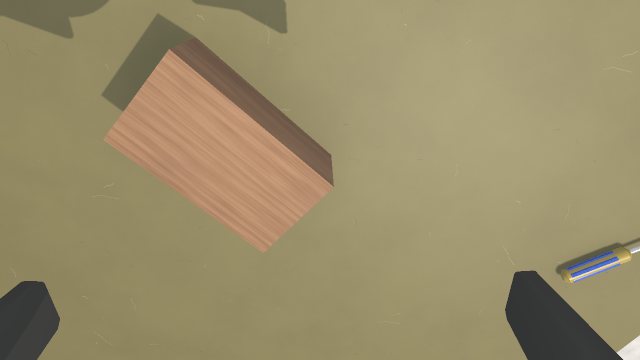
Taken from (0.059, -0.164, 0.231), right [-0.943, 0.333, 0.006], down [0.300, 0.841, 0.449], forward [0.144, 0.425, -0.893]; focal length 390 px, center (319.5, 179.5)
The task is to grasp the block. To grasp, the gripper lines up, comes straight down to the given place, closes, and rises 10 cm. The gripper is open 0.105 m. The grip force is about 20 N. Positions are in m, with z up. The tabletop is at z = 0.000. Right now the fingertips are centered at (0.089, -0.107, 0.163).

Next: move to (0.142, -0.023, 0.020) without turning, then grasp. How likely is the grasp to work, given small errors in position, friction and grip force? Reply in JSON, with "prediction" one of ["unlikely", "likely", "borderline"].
{"prediction": "unlikely"}

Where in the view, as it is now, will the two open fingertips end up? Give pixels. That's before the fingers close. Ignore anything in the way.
(193, 255) and (350, 252)

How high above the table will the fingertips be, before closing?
0.020 m

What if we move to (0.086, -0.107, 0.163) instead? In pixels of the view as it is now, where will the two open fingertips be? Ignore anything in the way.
(62, 298) and (521, 289)

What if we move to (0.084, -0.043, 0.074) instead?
(246, 260) and (456, 255)

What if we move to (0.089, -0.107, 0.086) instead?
(167, 163) and (425, 158)

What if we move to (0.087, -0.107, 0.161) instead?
(62, 293) and (510, 283)
